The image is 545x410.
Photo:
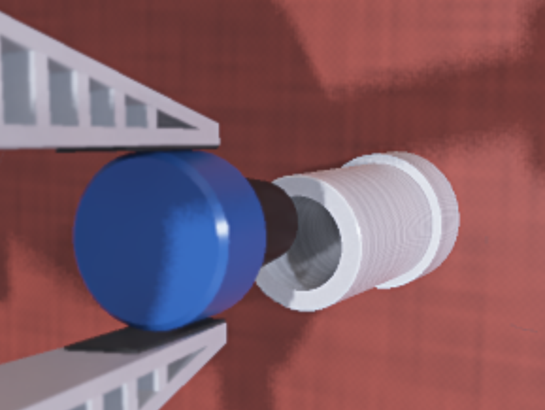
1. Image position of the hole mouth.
(299, 243)
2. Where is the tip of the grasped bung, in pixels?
(260, 221)
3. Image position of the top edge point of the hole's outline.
(287, 196)
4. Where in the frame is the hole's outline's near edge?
(340, 233)
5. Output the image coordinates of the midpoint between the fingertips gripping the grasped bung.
(189, 233)
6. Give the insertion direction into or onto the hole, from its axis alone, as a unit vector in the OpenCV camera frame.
[0.43, -0.10, 0.90]
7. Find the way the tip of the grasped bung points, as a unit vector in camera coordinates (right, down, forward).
[0.35, -0.06, 0.93]
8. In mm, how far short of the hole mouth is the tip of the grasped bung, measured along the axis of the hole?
18.4 mm
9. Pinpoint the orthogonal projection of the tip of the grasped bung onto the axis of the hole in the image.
(249, 257)
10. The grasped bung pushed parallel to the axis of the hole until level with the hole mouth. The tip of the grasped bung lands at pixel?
(310, 210)
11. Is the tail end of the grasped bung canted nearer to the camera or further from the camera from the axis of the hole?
nearer
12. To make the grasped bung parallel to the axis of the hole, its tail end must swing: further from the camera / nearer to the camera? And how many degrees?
further, 5°
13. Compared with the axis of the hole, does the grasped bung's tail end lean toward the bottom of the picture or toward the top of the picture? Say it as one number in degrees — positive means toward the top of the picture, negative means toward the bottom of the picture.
1
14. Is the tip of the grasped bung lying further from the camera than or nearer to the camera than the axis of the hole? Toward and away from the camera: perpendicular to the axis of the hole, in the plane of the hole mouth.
nearer
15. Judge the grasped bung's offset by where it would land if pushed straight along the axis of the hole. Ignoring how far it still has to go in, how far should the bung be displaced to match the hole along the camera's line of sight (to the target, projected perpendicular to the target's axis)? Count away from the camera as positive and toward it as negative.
+4.2 mm
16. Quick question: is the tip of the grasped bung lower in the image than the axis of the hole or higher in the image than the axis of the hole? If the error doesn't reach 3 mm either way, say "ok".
higher
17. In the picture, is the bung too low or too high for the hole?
It's too high in the picture.
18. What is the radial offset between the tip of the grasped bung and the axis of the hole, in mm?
7.1 mm
